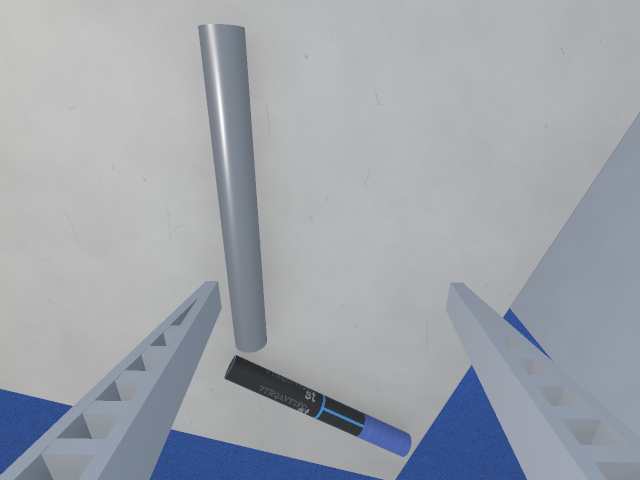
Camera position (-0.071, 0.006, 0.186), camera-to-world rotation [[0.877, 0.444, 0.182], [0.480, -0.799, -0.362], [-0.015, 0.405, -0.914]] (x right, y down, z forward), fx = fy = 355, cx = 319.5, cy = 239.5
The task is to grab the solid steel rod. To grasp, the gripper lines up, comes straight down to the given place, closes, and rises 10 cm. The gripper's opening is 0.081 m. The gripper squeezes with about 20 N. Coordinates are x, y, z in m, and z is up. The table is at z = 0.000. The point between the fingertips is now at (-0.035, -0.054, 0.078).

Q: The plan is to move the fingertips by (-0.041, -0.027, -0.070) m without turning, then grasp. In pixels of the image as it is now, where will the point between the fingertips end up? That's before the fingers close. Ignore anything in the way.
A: (239, 229)

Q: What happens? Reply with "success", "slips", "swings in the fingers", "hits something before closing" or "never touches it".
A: success

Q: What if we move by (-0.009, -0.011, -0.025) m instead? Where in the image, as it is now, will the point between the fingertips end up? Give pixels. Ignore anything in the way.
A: (301, 273)

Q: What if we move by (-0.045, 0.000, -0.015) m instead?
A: (227, 223)

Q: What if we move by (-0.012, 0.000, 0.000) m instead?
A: (302, 280)

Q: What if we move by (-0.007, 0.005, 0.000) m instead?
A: (322, 276)
